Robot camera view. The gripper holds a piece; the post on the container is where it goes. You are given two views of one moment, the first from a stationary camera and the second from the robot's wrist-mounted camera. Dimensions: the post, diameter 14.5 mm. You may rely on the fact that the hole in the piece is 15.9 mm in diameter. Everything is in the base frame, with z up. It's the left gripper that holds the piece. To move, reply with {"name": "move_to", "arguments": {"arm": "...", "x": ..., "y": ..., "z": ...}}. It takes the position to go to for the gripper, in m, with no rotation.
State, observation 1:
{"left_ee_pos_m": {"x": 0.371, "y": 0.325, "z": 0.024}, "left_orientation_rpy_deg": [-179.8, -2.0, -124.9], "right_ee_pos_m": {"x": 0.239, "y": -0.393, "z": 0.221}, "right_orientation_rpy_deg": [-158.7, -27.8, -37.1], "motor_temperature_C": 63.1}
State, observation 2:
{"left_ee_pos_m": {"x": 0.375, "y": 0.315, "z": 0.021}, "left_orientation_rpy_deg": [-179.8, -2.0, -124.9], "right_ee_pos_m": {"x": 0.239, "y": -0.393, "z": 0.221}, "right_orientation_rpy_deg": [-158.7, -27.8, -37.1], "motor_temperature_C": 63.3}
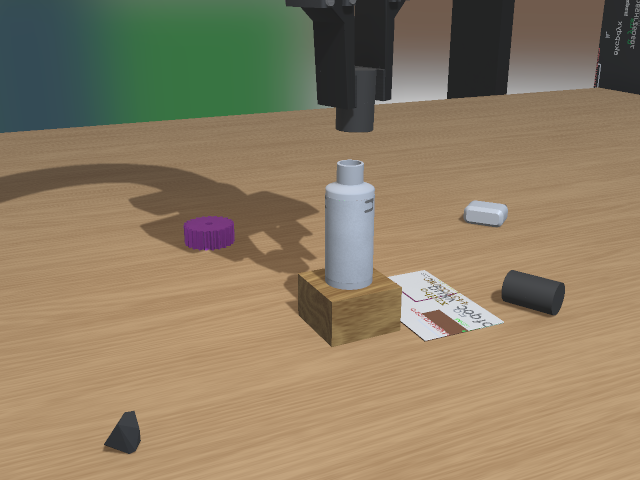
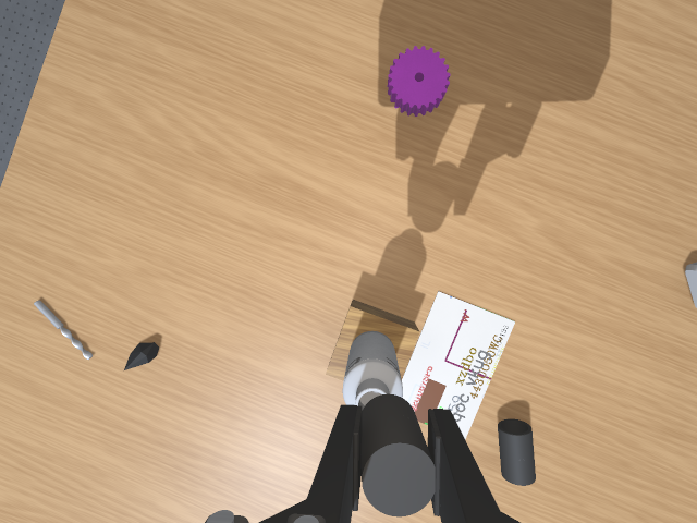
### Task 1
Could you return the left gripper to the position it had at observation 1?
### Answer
{"name": "move_to", "arguments": {"arm": "left", "x": 0.371, "y": 0.325, "z": 0.024}}
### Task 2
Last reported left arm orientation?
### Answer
[-179.8, -2.0, -124.9]
